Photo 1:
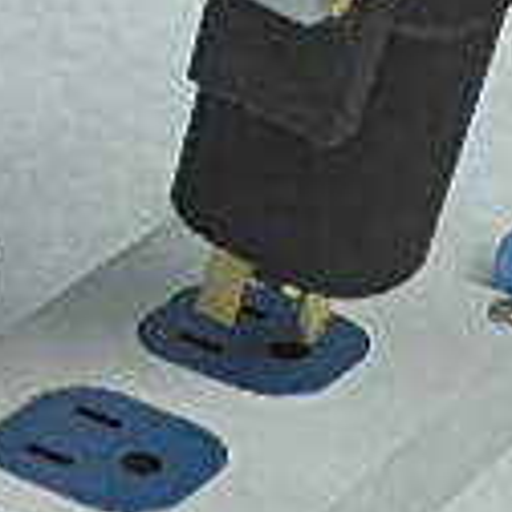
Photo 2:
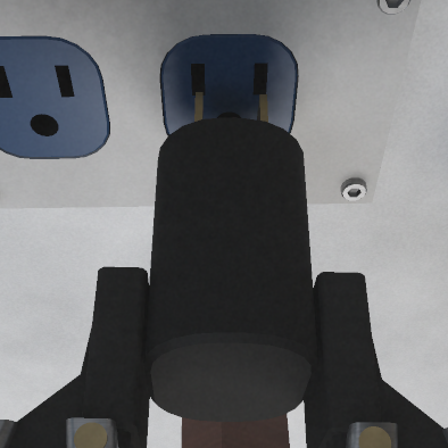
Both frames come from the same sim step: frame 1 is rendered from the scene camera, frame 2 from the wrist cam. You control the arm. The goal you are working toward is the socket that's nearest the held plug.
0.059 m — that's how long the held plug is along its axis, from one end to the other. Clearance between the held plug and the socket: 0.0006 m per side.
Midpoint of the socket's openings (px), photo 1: x=253, y=337
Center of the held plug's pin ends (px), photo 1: x=269, y=317
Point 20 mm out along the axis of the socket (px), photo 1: x=271, y=215
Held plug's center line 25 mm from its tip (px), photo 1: x=312, y=173
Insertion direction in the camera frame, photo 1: [-0.01, 0.81, 0.59]
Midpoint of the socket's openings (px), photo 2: x=229, y=100
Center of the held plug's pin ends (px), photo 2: x=229, y=121
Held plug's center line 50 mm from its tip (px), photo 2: x=229, y=337
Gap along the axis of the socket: 4 mm
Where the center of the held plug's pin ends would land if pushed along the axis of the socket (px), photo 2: x=229, y=108
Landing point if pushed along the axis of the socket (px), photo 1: x=266, y=342
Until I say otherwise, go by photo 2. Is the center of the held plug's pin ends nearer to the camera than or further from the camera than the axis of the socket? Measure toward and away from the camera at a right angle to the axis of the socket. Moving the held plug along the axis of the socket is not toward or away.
Further
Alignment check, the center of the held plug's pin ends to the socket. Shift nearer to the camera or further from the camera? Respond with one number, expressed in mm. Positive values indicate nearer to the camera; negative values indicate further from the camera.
+2
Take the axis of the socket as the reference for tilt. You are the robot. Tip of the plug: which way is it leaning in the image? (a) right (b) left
a
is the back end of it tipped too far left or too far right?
left
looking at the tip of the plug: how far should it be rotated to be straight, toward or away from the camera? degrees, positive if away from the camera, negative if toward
+7.8°
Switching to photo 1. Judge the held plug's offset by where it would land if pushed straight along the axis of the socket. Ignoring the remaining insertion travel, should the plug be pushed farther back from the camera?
Yes.
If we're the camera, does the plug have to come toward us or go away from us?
away from us
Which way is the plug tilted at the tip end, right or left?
Left
